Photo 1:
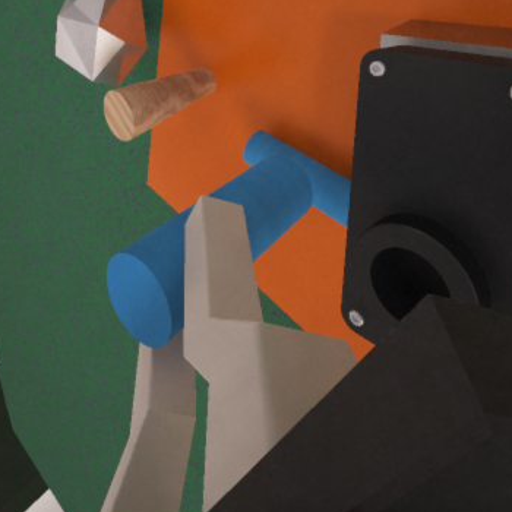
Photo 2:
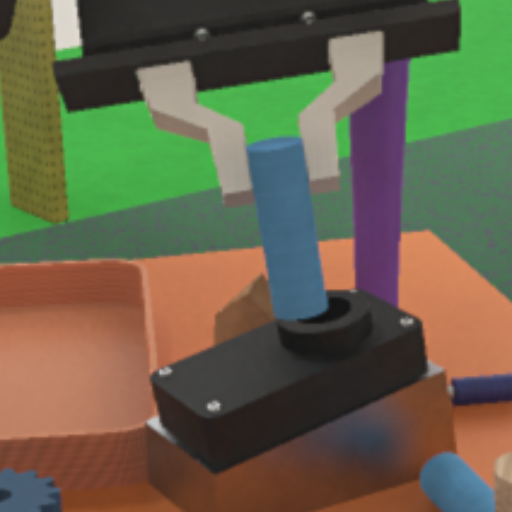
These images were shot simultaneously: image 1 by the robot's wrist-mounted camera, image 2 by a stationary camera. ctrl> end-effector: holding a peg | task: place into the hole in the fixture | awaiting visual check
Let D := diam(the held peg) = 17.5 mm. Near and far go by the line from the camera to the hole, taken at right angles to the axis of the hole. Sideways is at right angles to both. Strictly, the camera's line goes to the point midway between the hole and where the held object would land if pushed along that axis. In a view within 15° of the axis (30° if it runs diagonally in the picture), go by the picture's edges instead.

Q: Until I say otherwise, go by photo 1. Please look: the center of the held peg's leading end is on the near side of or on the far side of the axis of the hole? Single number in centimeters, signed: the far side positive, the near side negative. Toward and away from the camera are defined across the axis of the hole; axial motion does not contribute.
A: 0.02
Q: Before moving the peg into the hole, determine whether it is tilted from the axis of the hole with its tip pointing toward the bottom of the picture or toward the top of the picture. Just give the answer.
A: Up
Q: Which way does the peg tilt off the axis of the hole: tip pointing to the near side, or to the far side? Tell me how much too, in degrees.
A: 1° to the far side
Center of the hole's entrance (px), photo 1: [408, 288]
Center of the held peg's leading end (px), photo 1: [283, 186]
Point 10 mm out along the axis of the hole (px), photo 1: [392, 305]
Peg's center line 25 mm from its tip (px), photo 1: [229, 227]
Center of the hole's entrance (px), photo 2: [322, 310]
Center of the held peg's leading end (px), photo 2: [300, 310]
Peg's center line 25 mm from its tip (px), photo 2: [288, 235]
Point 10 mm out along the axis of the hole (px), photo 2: [317, 283]
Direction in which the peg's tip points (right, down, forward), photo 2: [0.14, 0.91, 0.38]
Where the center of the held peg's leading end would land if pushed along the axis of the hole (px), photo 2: [310, 360]
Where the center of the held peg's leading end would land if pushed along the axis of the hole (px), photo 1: [319, 169]
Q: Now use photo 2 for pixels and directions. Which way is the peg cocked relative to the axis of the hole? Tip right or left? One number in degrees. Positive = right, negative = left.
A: -1
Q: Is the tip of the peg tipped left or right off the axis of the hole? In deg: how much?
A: 1° left
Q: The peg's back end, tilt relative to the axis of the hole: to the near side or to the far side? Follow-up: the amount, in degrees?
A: 8° to the far side
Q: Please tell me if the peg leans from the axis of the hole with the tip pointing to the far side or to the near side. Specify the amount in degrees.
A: 8° to the near side
